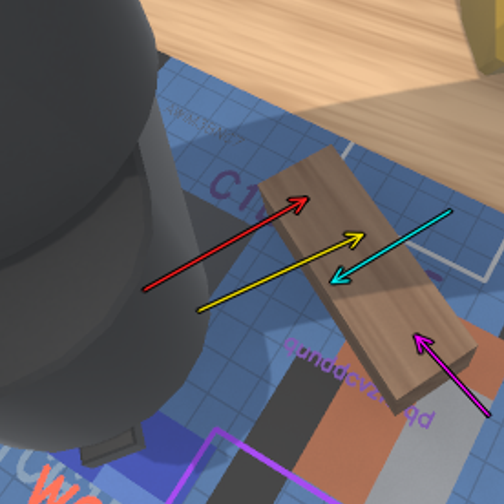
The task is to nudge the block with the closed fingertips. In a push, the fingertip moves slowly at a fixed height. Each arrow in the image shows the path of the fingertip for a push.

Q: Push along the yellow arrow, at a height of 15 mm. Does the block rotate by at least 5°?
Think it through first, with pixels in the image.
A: The push goes from (198, 310) to (362, 234).
In the image, it goes mostly right.
The center of mass is at (361, 274).
The push's line passes above the center of mass.
Pushing right, above the center of mass, turns it clockwise.
Answer: Yes.
